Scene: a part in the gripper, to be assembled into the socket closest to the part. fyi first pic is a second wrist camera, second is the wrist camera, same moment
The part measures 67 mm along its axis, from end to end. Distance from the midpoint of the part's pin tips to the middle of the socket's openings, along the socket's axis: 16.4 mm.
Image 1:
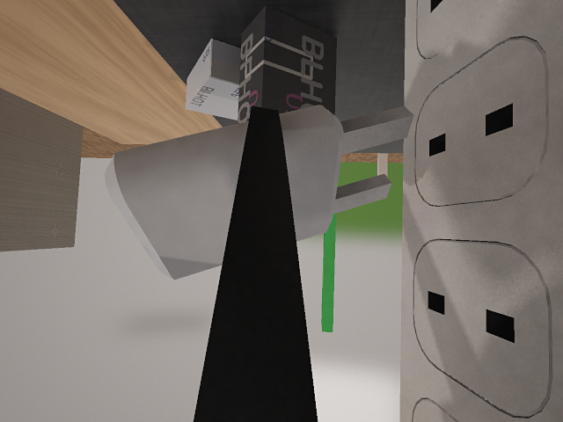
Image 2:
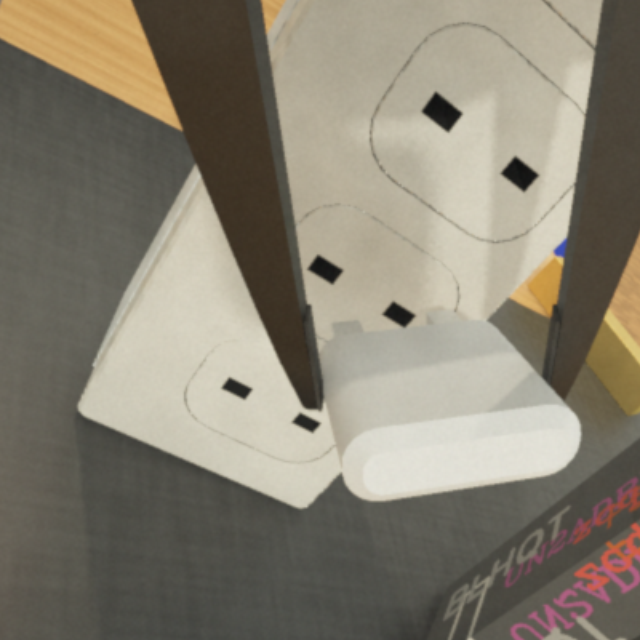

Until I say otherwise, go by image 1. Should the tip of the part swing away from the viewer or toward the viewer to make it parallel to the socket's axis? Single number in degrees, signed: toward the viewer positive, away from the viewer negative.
7

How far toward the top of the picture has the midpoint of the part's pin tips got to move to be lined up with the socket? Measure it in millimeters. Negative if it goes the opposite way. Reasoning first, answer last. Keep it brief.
Tip at (396, 156), socket at (463, 134)
Gap along the axis ≈ 16.4 mm
Pushed straight in, it lands at (451, 161)
Its miss has a component of 27.7 px toward the bottom of the picture
Scale that way ≈ 3.88 px/mm
Offset = 27.7 / 3.88 = 7.1 mm
Answer: 7.1

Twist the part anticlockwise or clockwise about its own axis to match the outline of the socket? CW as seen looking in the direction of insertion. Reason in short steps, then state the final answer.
Across its tip, its midline runs from (392, 152) to (400, 161)
Matched to the socket, that would run from (393, 149) to (398, 163)
So it's rolled about 38° anticlockwise
Answer: clockwise

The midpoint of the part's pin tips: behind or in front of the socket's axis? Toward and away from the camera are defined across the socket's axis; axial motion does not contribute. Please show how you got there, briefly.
Image 1: tip at (396, 156), socket at (463, 134)
Image 2: tip at (393, 323), socket at (363, 293)
Let g be the gap along the axis, d the offset away from image 1's camera, and s the offset downward in image 1
s ≈ 7.1 mm
In image 1 it looks 14.4 mm out along the axis: 0.8 g + 0.6 d - 0.03 s = 14.4
In image 2 it looks 7.1 mm across the axis (right is positive): 0.65 d + 0.76 s = 7.1
Solving: g = 16.3 mm, d = 2.6 mm
Answer: behind

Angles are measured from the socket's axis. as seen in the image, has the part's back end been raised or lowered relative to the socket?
it's been lowered.

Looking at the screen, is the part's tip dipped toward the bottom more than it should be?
No
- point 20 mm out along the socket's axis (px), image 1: (392, 127)
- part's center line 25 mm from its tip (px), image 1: (308, 181)
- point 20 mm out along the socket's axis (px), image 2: (361, 341)
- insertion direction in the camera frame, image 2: [-0.05, -0.71, 0.70]
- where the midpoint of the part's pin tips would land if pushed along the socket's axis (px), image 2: (392, 285)
